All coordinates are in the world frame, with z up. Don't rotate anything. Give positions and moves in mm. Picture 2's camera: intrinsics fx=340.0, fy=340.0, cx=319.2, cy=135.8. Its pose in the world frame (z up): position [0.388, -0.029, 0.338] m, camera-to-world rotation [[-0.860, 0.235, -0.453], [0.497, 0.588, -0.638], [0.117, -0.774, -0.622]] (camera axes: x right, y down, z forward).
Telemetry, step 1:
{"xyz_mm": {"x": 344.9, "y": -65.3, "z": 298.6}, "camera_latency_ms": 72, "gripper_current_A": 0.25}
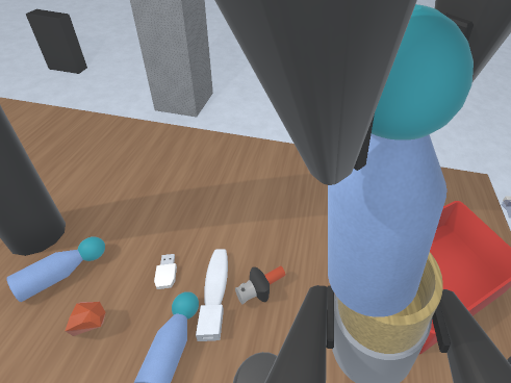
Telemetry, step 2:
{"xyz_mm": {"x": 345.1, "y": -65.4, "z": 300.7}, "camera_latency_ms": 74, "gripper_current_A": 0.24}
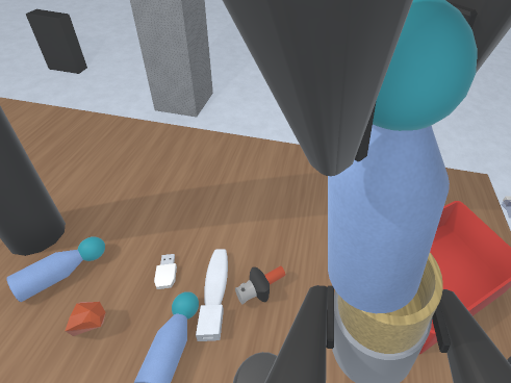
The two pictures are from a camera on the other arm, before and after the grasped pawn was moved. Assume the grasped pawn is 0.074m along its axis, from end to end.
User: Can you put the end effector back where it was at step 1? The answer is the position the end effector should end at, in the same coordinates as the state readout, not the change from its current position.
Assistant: {"x": 344.9, "y": -65.3, "z": 298.6}
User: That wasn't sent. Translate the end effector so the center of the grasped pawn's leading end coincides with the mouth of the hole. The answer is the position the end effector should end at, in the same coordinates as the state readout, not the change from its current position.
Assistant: {"x": 334.6, "y": -65.9, "z": 289.7}
